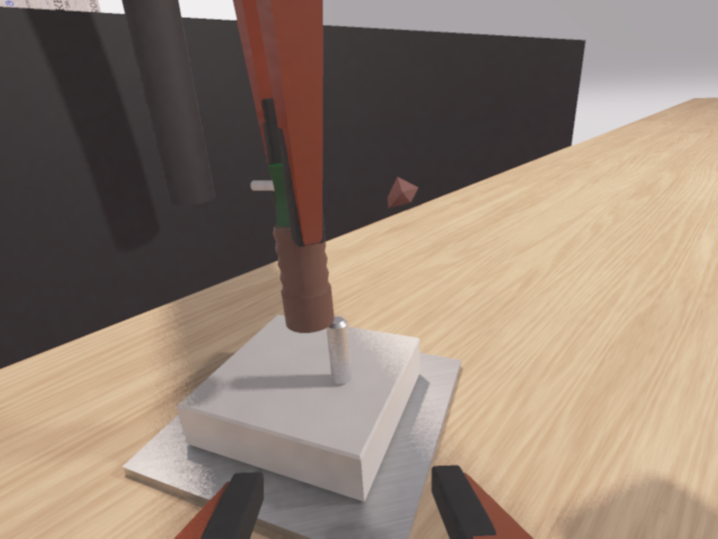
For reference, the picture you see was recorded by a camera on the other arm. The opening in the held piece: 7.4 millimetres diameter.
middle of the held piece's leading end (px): (310, 321)
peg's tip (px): (336, 319)
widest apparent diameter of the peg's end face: 15 px
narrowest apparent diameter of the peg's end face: 7 px
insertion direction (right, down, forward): [0.06, 0.92, 0.39]
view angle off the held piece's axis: 63°
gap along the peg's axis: 2 mm
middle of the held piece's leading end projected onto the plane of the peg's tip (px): (310, 326)
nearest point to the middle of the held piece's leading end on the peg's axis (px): (335, 315)

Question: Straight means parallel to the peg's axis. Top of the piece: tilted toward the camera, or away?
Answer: Away

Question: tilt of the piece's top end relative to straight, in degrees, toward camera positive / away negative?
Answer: -3°

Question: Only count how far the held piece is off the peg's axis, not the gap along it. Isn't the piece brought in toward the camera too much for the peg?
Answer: Yes

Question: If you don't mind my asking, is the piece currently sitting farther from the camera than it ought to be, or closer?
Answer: closer
